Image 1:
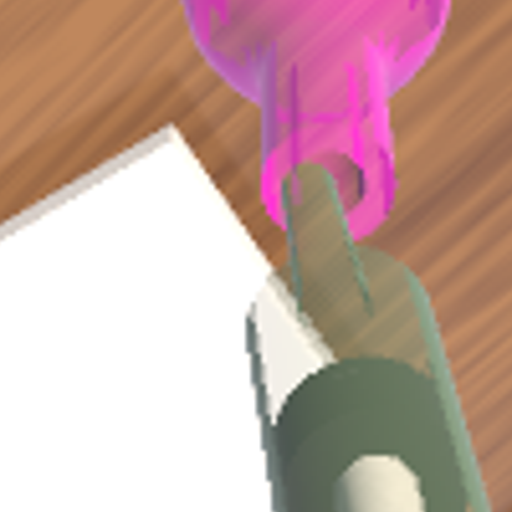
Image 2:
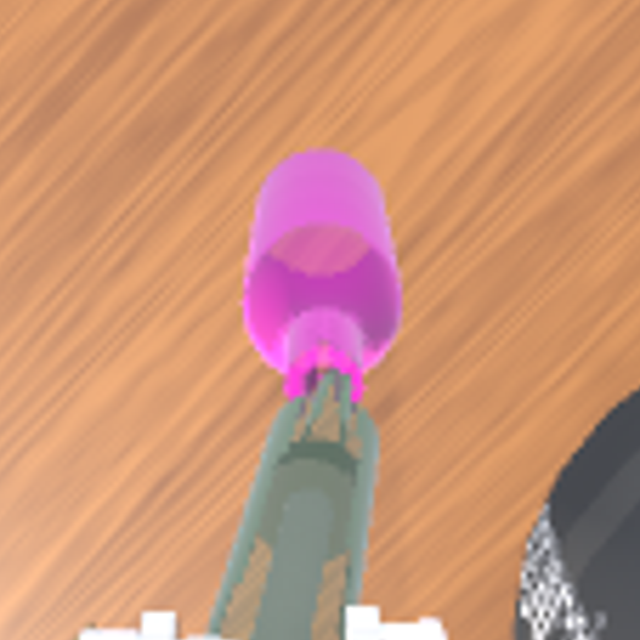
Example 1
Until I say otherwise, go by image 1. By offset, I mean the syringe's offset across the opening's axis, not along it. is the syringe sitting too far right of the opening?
no
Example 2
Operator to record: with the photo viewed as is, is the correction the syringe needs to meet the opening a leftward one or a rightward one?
Rightward
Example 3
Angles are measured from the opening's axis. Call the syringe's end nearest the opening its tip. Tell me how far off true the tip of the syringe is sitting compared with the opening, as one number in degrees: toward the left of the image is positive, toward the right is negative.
4°
